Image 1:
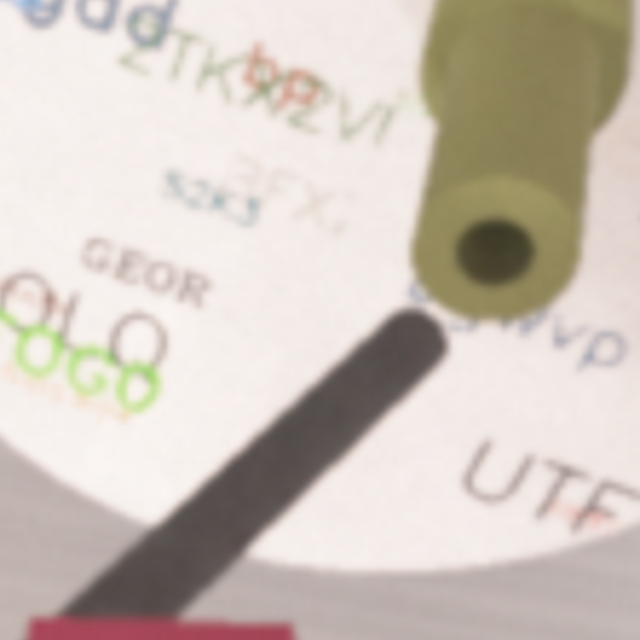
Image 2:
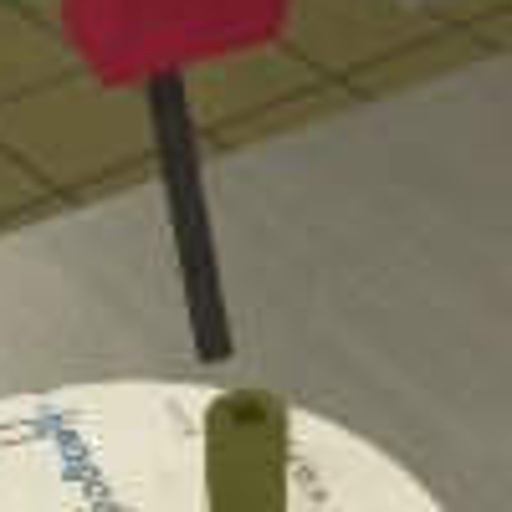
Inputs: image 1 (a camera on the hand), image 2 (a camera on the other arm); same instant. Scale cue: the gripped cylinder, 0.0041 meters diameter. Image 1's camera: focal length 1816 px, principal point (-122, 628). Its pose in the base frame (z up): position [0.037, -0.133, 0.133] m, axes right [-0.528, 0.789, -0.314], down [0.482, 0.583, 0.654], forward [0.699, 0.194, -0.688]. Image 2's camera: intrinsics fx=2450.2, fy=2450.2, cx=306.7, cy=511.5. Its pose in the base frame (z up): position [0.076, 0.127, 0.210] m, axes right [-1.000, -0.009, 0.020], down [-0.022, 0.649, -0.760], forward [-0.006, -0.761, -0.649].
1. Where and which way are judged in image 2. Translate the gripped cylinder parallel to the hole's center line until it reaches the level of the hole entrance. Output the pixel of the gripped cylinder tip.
(215, 404)

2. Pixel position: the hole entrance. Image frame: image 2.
(247, 413)

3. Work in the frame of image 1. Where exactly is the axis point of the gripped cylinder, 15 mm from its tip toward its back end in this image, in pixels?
(282, 463)

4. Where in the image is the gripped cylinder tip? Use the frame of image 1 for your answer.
(415, 339)

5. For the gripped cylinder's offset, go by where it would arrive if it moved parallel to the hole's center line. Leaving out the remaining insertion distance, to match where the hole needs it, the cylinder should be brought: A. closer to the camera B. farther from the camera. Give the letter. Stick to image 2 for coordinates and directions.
A

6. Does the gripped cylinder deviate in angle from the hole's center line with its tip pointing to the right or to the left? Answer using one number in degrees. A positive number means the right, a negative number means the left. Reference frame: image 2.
10

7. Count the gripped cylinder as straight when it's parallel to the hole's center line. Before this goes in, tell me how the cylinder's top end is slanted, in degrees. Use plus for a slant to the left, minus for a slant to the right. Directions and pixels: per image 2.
+10°

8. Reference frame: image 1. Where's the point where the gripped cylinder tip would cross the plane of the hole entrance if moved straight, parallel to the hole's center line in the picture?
(428, 275)

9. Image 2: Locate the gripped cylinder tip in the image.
(215, 356)

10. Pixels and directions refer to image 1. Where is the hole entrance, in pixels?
(494, 253)

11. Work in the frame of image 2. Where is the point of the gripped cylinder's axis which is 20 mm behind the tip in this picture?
(184, 187)

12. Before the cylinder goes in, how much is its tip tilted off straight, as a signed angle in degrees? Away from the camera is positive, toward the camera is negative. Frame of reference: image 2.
-19°

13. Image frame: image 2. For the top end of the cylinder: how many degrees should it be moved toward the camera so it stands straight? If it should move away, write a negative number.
+19°

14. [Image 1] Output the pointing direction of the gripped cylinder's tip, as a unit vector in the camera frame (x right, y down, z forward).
[0.63, -0.52, 0.57]

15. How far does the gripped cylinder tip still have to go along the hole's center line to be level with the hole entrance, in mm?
7.0 mm

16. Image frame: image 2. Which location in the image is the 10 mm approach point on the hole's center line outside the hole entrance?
(247, 344)

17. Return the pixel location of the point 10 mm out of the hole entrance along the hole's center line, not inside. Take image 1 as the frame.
(479, 347)

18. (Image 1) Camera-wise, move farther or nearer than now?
Nearer
